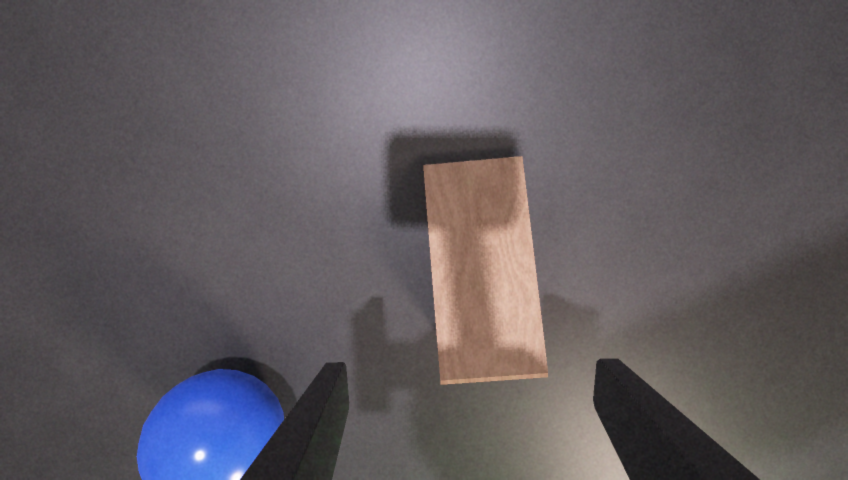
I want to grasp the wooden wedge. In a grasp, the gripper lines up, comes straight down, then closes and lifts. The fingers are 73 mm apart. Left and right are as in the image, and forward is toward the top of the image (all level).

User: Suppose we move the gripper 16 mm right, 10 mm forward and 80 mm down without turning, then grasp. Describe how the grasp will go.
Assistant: It's held firmly, and lifts cleanly.

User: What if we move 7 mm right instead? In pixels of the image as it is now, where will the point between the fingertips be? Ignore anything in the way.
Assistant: (493, 382)

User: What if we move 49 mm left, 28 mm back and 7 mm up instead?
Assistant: (306, 475)

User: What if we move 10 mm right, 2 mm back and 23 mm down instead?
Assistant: (493, 348)

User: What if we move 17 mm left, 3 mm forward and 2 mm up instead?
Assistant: (411, 377)
